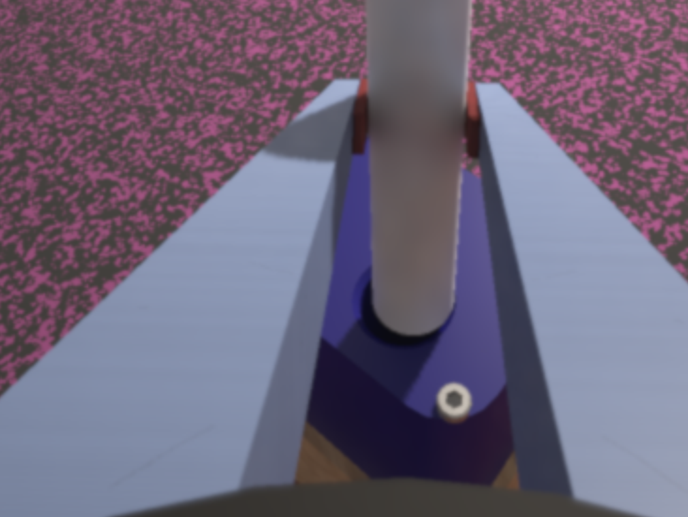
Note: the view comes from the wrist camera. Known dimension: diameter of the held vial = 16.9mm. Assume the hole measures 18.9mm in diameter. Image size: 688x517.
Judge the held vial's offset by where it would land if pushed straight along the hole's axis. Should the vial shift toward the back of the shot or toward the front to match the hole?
Toward the back

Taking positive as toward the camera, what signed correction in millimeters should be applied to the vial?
-1 mm

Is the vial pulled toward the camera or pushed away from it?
pulled

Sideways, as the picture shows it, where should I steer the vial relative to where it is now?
Further left

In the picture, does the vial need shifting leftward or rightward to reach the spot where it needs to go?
It needs shifting leftward.
